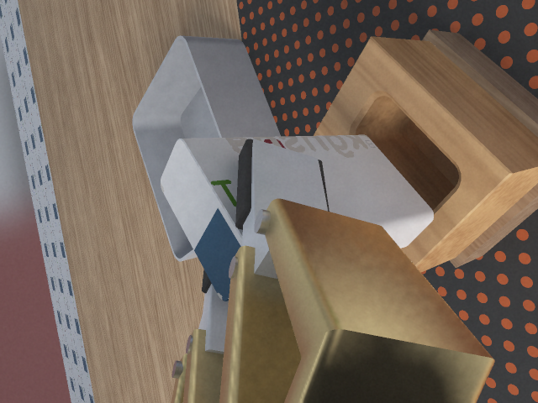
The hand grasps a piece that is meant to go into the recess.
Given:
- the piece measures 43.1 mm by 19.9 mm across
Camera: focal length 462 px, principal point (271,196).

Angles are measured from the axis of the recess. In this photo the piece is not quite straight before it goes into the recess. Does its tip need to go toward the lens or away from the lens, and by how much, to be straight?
Toward the lens, 4°

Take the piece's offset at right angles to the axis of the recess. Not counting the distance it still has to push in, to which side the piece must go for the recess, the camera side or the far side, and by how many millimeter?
To the camera side, 2 mm.

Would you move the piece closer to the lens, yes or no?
Yes

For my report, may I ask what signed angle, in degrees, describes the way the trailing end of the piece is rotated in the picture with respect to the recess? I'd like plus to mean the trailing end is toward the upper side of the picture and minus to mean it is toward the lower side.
+3°

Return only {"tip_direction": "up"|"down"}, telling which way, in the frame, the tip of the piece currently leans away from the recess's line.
{"tip_direction": "down"}

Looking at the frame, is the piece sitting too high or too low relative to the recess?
Too low

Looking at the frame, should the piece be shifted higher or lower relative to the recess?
Higher
